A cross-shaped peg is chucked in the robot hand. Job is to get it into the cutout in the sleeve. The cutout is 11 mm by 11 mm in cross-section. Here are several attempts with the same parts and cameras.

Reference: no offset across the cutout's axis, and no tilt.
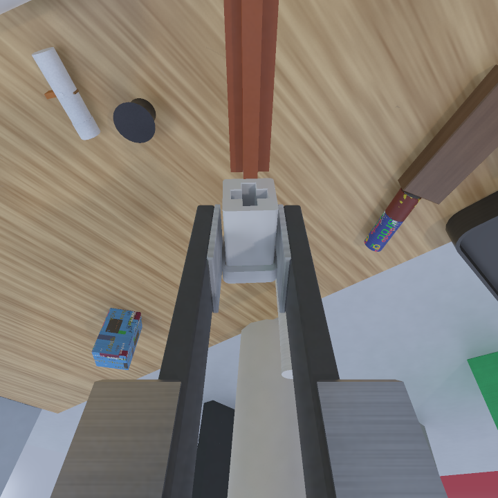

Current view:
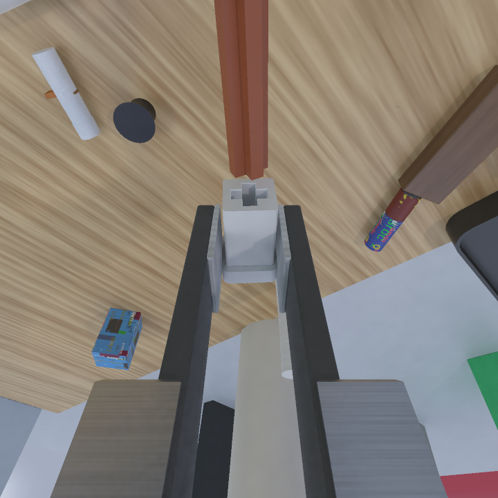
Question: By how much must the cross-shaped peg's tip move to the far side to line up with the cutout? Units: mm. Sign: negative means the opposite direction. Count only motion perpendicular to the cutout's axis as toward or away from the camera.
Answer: -3.9

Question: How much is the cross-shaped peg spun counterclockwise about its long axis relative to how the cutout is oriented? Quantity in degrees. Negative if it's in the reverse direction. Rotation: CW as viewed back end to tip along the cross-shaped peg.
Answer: 24

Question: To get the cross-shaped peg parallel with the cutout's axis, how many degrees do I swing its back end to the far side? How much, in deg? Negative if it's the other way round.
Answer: 0

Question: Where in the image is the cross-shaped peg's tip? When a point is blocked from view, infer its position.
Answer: (249, 169)

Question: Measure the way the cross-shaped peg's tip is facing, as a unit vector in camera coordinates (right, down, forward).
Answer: [0.04, 0.69, 0.72]

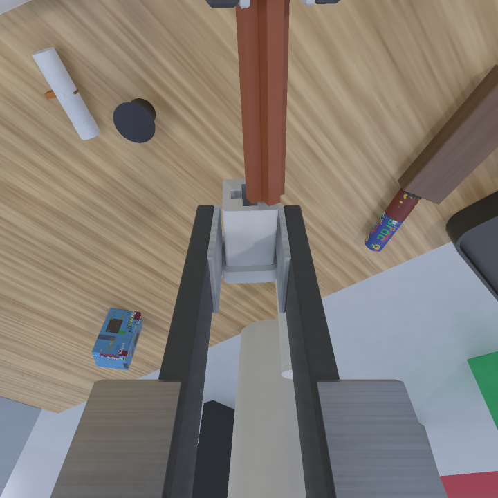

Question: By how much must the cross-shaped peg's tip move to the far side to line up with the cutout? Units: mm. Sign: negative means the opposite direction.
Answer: 2.2

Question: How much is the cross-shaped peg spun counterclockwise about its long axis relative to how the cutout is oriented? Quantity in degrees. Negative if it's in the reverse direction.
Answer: 24

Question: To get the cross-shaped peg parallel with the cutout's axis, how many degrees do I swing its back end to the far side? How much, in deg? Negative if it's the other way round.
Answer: -7

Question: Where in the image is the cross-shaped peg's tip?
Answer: (265, 196)

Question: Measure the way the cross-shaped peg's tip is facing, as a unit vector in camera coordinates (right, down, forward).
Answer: [0.04, 0.78, 0.63]

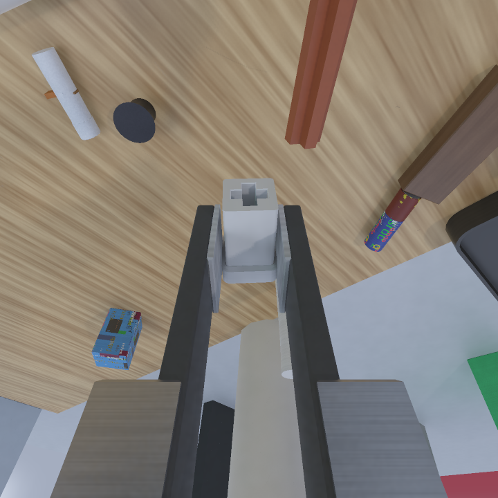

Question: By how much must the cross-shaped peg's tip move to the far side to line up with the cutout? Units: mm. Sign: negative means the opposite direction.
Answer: -18.1

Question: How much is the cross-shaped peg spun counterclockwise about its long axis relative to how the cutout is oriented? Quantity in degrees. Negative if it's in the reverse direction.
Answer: 18

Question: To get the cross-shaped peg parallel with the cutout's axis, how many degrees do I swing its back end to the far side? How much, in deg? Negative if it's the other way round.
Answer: -1

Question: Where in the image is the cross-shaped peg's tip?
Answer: (302, 140)

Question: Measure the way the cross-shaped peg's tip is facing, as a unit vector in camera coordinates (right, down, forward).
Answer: [-0.09, 0.70, 0.71]

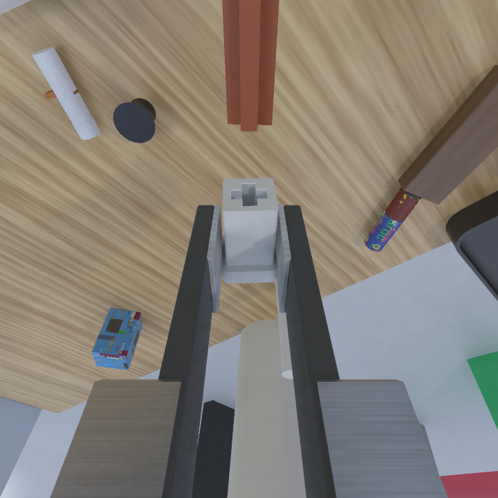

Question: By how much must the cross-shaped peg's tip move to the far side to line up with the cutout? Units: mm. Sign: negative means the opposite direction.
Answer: 2.4

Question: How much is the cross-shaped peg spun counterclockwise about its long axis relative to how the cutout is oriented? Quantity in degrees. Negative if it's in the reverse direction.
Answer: -5

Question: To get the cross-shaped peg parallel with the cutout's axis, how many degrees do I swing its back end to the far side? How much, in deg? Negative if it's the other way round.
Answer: 0

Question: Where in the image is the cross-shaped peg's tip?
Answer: (250, 121)

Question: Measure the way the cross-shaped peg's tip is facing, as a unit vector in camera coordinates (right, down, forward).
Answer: [-0.01, 0.70, 0.72]

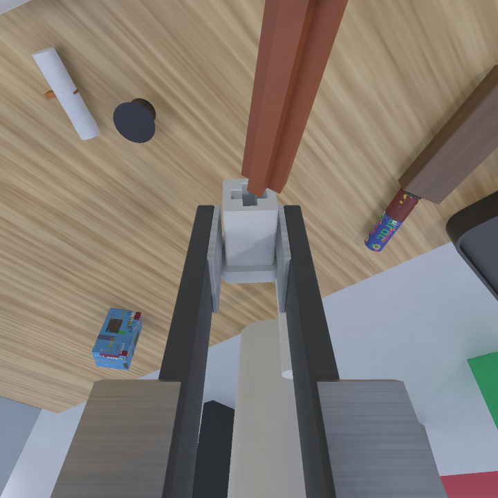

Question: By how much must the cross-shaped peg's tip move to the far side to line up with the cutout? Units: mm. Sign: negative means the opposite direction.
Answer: 11.9

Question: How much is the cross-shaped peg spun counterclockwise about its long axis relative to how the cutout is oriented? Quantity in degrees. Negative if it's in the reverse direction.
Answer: -30

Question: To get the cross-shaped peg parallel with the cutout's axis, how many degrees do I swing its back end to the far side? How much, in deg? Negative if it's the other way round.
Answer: 16

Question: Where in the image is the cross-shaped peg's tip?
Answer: (263, 179)

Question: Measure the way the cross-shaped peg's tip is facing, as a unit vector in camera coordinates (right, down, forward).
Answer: [-0.11, 0.46, 0.88]
